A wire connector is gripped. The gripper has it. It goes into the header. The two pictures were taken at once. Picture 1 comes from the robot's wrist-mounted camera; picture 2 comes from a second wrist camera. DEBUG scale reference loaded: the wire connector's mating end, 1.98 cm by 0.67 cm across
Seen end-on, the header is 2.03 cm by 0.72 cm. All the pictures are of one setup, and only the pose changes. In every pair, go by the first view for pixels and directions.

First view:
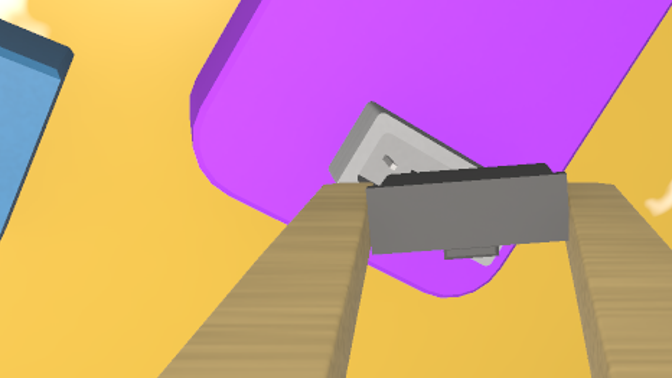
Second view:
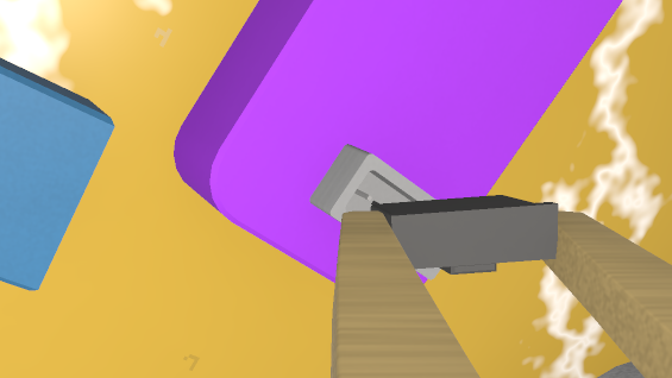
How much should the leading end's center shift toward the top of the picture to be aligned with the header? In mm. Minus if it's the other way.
-1
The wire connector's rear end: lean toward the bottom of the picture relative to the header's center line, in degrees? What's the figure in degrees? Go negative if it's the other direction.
-10
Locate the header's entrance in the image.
x=437, y=193
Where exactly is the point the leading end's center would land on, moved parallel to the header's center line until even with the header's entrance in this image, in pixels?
x=457, y=184

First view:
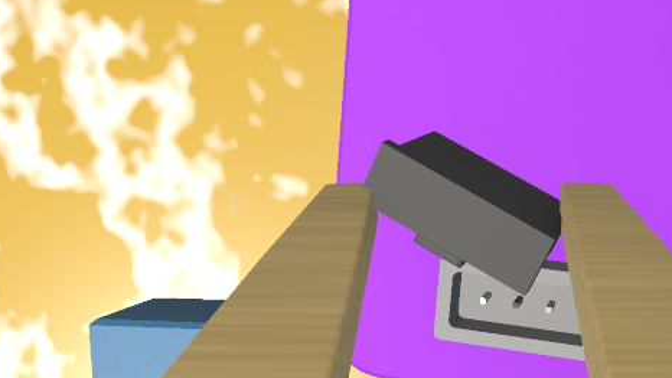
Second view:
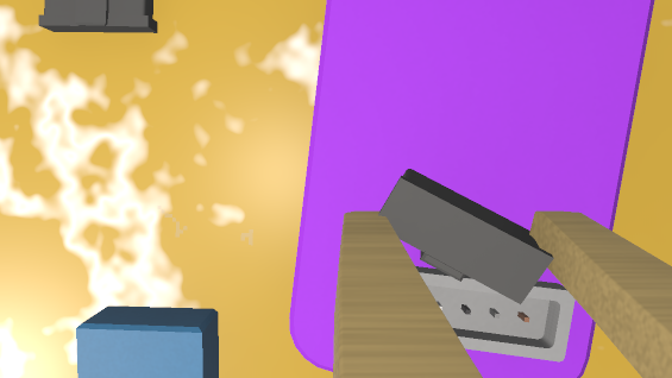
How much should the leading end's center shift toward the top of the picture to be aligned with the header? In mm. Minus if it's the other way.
-15
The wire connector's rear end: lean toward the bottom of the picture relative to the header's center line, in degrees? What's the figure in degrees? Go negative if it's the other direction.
7
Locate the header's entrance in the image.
x=530, y=310
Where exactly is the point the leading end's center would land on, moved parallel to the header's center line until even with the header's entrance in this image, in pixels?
x=492, y=190

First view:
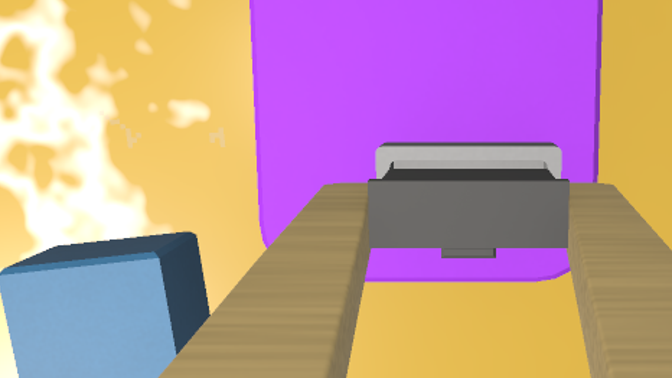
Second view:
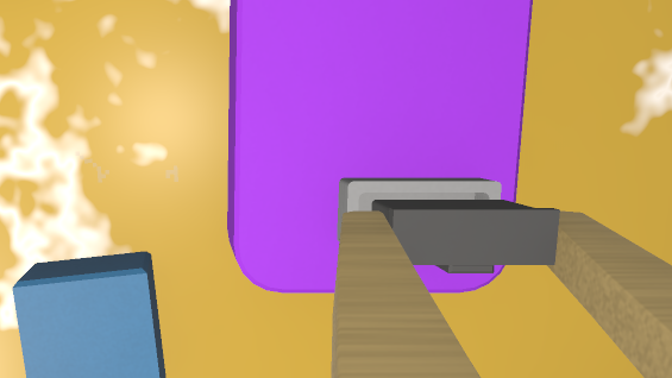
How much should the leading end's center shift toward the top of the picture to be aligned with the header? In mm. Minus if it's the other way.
0
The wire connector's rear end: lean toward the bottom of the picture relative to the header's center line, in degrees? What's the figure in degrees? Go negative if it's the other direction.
0
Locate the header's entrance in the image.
x=468, y=188
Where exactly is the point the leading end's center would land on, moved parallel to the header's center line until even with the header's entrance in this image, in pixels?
x=468, y=188
